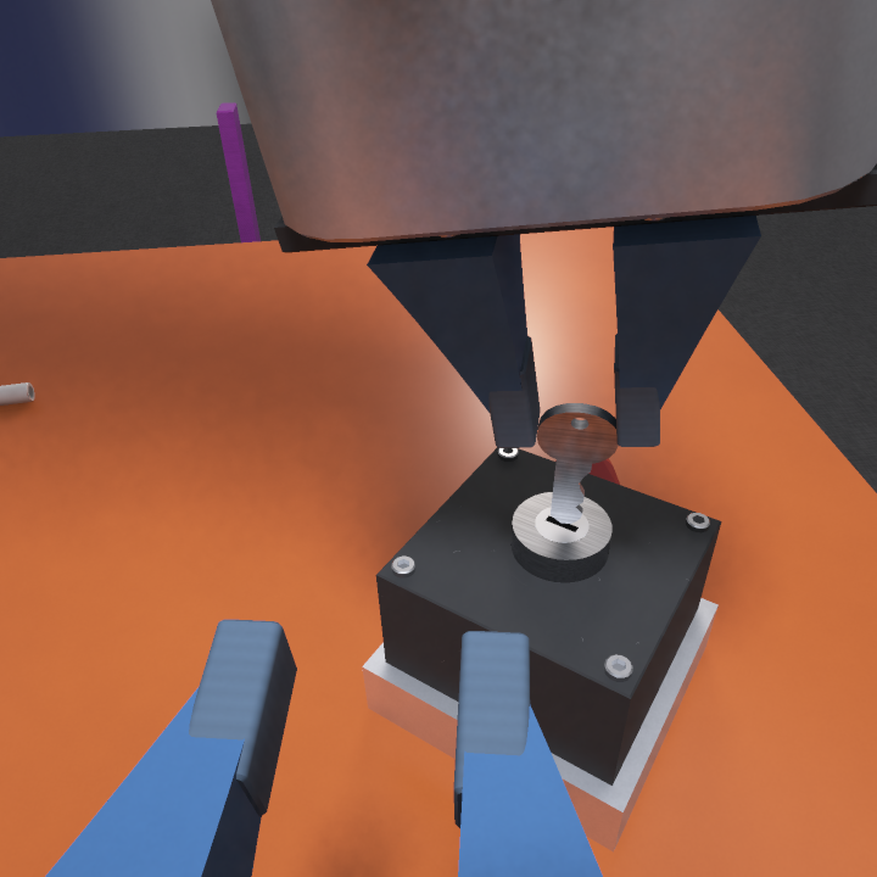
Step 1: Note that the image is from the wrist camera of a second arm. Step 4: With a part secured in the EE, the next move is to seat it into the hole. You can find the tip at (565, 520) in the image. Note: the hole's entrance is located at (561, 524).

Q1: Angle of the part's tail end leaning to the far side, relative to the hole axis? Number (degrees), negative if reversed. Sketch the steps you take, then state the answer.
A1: If it were straight, the part would be seen about 47° from end-on
It's seen about 33° from end-on
Its tail end leans 47 - 33 = 14° to the near side, so its tip points to the far side
=> -14
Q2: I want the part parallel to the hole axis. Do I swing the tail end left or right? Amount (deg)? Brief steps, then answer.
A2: Tip at (565, 520)
30 mm back along its center line: (575, 452)
If it were straight, that would be at (574, 432)
The difference has a component of 2.5 px right
At about 4.14 px/mm, that's 2.5 / 4.14 = 0.6 mm
Its tail end leans asin(0.6 / 30) = 1° that way, so its tip points left
=> left, 1 degree
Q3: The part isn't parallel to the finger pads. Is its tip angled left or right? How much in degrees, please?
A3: left, 9 degrees
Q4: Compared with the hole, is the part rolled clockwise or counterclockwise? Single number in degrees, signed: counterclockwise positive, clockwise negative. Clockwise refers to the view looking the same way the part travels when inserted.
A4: +22
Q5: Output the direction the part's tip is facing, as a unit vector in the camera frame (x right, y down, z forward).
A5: [0.05, 0.63, 0.78]
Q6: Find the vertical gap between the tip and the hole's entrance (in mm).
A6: 2.3 mm
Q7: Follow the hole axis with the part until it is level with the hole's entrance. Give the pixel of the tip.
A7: (565, 526)
